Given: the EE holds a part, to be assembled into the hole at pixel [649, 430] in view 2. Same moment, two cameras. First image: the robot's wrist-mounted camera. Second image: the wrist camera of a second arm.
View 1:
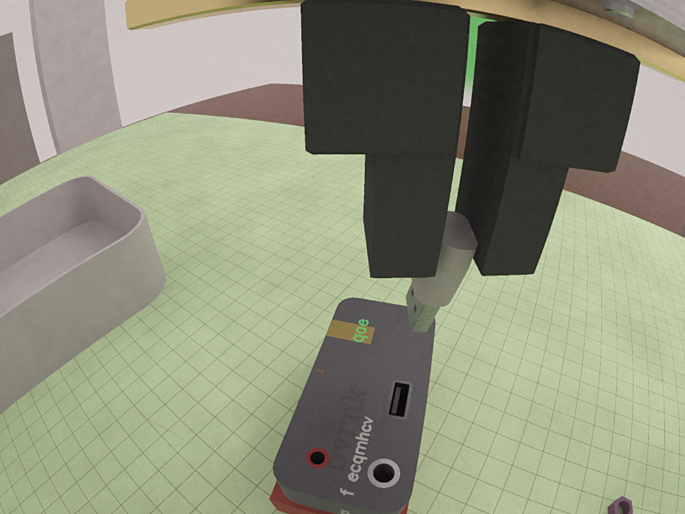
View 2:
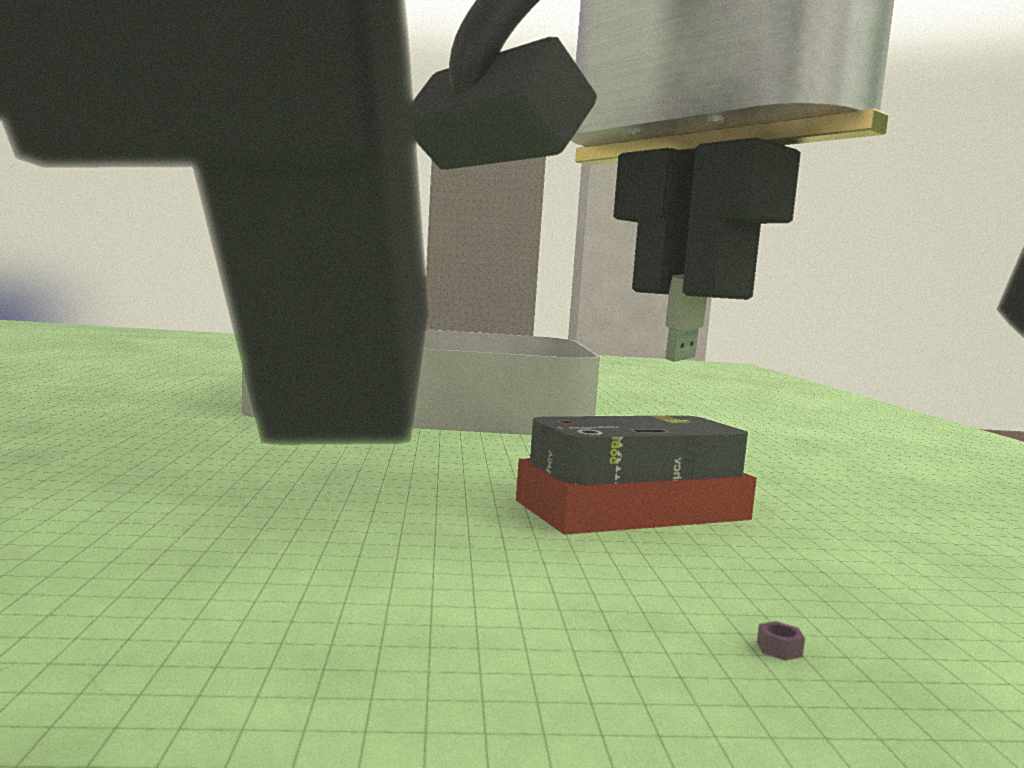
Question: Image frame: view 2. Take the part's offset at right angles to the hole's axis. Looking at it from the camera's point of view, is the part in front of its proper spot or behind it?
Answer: behind

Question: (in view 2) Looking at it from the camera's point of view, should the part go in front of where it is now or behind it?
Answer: front

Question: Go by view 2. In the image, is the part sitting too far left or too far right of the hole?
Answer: Right

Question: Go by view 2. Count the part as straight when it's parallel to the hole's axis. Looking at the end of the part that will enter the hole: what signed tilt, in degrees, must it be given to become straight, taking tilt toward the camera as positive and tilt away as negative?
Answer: 11°

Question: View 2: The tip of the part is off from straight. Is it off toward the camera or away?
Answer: away

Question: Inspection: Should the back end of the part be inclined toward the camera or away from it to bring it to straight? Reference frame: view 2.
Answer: The back end should be inclined 11° away from the camera.
